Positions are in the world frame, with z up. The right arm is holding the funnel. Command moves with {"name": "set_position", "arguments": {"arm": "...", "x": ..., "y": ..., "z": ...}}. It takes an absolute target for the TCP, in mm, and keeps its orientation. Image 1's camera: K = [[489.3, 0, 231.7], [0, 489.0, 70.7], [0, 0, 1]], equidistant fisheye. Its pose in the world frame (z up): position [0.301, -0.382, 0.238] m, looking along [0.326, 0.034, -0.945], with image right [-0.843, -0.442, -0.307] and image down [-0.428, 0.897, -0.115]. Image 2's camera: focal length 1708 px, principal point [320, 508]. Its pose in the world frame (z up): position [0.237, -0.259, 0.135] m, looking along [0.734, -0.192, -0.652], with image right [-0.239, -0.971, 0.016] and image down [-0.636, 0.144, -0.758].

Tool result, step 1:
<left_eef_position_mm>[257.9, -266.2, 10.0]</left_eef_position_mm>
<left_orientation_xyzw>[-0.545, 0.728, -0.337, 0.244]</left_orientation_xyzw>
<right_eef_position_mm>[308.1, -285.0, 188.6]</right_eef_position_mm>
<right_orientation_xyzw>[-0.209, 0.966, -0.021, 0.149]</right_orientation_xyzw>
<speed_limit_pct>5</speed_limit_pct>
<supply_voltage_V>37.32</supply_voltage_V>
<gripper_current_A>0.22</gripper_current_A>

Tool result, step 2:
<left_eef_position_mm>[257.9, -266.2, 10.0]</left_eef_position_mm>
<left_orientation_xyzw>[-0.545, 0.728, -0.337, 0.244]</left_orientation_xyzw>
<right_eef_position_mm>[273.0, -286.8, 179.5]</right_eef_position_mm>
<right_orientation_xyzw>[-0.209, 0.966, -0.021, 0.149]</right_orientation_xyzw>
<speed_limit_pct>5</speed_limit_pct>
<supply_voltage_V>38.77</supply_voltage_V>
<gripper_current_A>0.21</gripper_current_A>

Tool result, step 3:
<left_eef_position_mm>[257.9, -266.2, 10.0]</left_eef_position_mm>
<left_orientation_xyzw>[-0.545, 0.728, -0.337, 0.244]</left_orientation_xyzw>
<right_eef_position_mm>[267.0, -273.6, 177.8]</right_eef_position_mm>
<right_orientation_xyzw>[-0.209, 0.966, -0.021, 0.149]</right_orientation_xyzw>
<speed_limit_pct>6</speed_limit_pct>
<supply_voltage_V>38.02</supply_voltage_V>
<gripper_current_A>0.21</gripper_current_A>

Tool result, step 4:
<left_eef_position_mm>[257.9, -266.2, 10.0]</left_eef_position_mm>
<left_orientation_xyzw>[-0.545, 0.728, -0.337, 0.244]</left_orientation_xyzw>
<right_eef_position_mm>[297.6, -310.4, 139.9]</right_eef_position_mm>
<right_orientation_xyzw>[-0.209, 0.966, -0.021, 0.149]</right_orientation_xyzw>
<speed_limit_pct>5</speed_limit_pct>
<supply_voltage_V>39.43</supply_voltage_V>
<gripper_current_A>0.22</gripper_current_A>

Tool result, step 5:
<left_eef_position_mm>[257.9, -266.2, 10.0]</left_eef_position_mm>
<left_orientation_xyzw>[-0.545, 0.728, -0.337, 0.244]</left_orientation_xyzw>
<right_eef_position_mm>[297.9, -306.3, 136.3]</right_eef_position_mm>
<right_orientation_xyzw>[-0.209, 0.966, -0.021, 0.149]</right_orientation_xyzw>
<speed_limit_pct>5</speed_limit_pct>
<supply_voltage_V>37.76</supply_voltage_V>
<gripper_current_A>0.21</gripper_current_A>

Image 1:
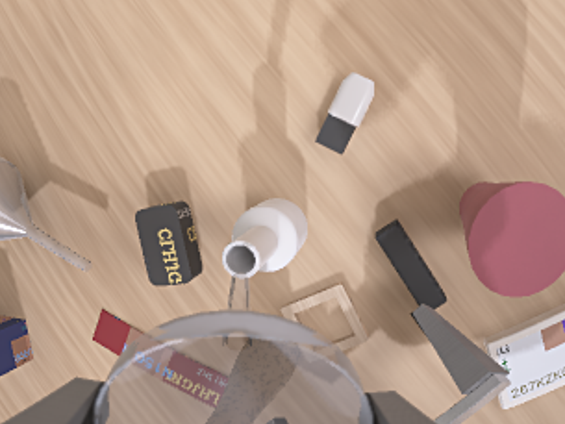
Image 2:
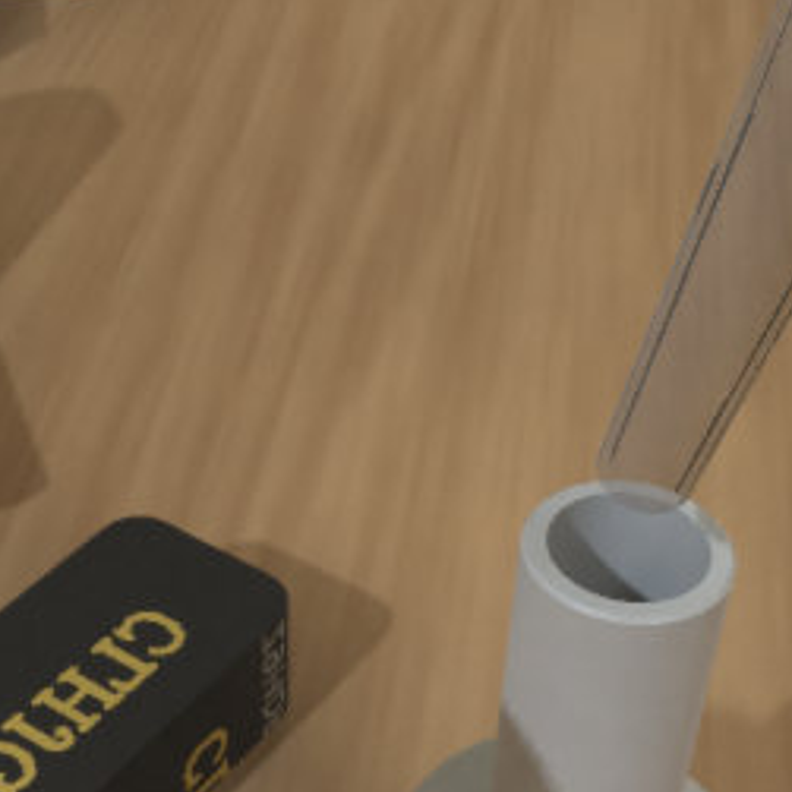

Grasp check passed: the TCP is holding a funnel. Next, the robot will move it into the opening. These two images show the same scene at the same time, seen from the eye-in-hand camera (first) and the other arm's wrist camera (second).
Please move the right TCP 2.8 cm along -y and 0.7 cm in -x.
{"name": "set_position", "arguments": {"arm": "right", "x": 290.9, "y": -334.3, "z": 136.3}}
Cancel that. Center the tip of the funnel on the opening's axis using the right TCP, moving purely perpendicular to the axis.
{"name": "set_position", "arguments": {"arm": "right", "x": 303.5, "y": -309.1, "z": 136.3}}
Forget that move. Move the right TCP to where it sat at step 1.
{"name": "set_position", "arguments": {"arm": "right", "x": 308.1, "y": -285.0, "z": 188.6}}
